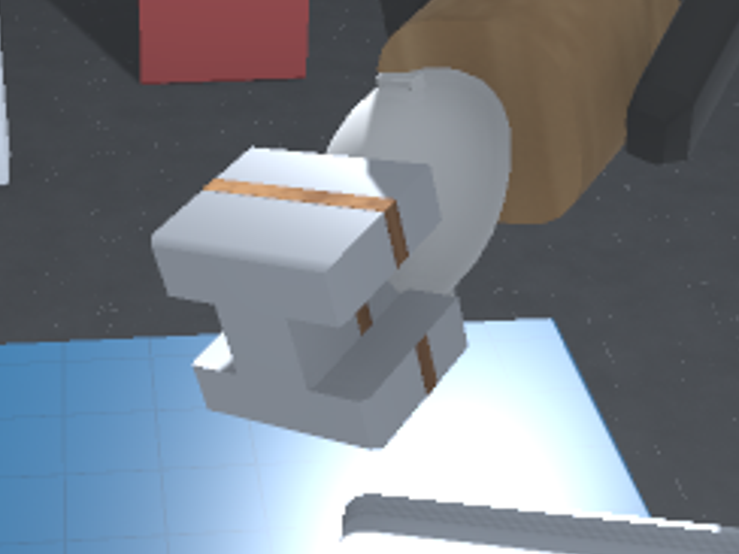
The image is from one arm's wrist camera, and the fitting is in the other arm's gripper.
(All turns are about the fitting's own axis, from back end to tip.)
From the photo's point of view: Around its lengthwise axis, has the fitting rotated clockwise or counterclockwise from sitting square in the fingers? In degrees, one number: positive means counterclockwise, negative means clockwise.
20
